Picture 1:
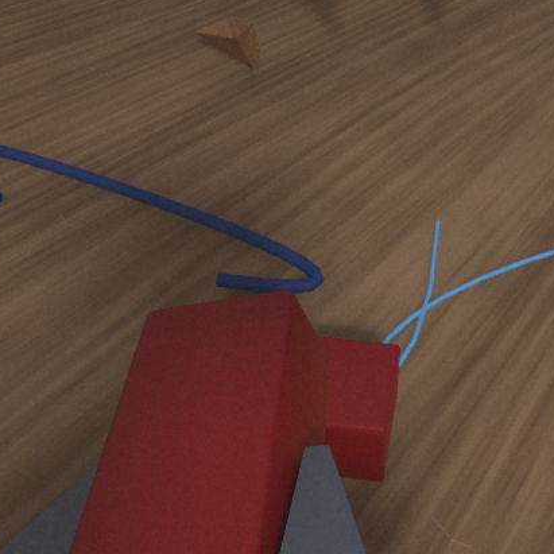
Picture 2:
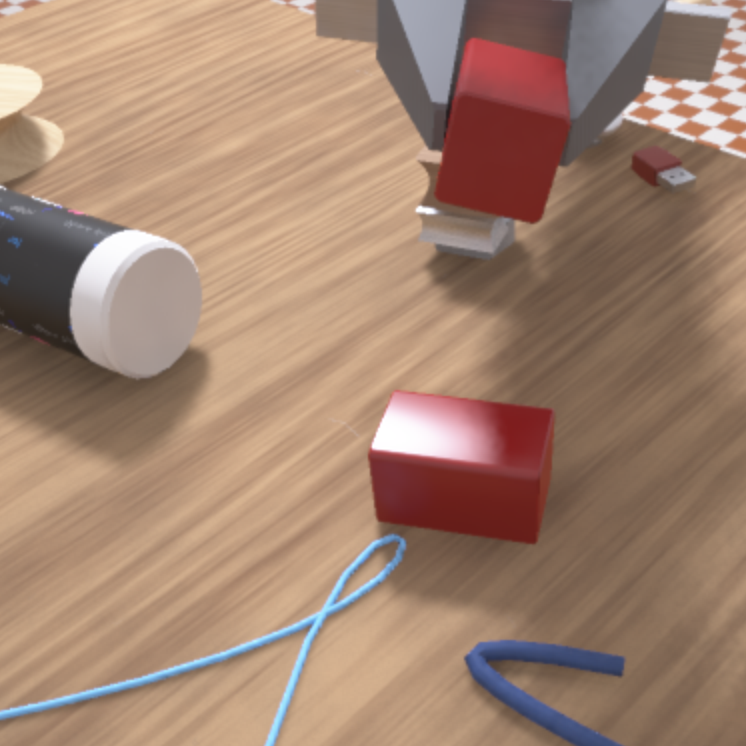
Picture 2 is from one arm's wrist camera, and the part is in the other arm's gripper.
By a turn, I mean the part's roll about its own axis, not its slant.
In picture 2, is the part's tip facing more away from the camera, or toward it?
Toward

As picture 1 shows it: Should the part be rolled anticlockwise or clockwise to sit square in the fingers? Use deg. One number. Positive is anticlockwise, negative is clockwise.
-7
